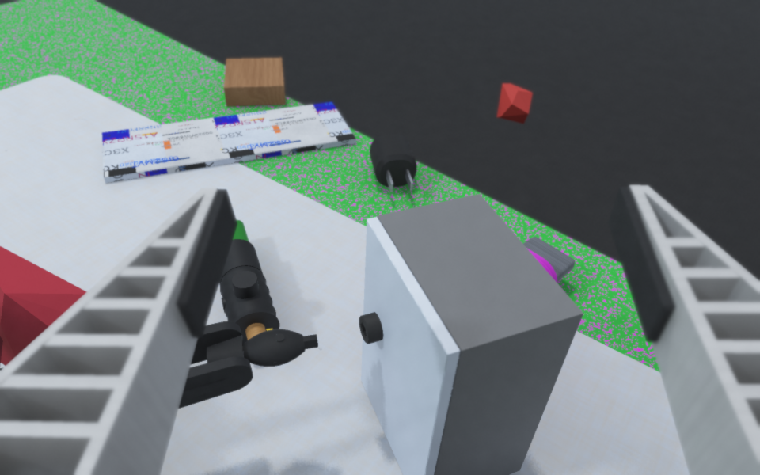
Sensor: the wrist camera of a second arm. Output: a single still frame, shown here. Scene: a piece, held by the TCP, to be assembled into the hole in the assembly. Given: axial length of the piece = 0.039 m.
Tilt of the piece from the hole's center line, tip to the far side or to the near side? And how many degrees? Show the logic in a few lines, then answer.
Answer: If it were straight, the piece would be seen about 80° from end-on
It's seen about 86° from end-on
Its back end leans 86 - 80 = 6° to the far side, so its tip points to the near side
Answer: near side, 6°
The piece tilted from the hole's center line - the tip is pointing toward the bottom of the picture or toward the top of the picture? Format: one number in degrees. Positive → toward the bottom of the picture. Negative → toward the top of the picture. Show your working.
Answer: Tip at (317, 340)
30 mm back along its center line: (233, 354)
If it were straight, that would be at (234, 363)
The difference has a component of 9.5 px toward the top of the picture
At about 2.87 px/mm, that's 9.5 / 2.87 = 3.3 mm
Its back end leans asin(3.3 / 30) = 6° that way, so its tip points toward the bottom of the picture
Answer: 6
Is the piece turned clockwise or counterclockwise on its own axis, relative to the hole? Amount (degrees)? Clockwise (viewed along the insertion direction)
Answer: Unclear from this view: probably between 26° clockwise and 7° counterclockwise. I'd look again from closer, or from another side.
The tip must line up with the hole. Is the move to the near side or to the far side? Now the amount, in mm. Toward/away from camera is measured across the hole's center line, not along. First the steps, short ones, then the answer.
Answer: Tip at (317, 340), hole at (363, 330)
Gap along the axis ≈ 18.8 mm
Pushed straight in, it lands at (365, 327)
Its miss has a component of 2.8 px to the near side
Scale that way ≈ 0.66 px/mm
Offset = 2.8 / 0.66 = 4.2 mm
Answer: far side, 4.2 mm
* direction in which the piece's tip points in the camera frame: [0.97, -0.12, 0.20]
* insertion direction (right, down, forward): [0.93, -0.21, 0.31]
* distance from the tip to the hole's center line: 4.3 mm
